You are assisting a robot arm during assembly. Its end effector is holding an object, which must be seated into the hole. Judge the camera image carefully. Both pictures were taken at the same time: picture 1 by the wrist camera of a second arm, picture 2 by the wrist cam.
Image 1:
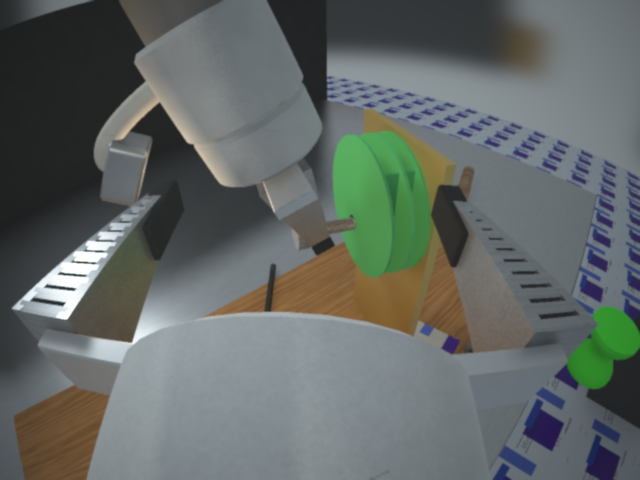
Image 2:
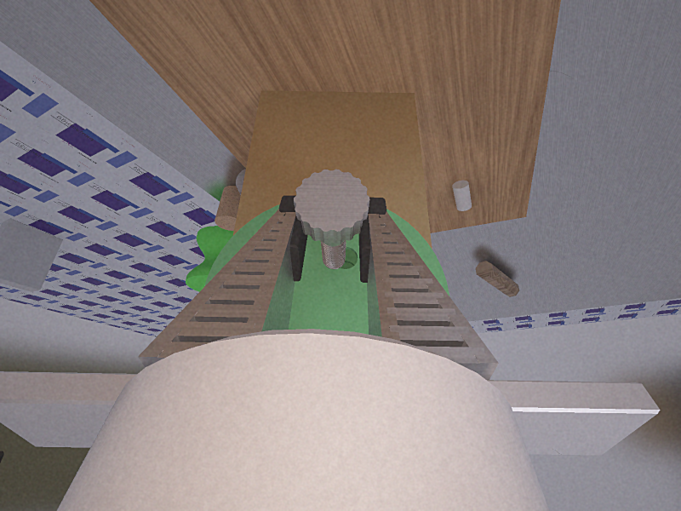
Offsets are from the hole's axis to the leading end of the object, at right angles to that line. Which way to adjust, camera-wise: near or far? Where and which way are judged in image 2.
Far.

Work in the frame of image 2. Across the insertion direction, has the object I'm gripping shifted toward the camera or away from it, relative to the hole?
It has shifted toward the camera.

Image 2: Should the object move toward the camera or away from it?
away

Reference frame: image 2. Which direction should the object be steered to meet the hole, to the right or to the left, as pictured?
It should be steered to the right.
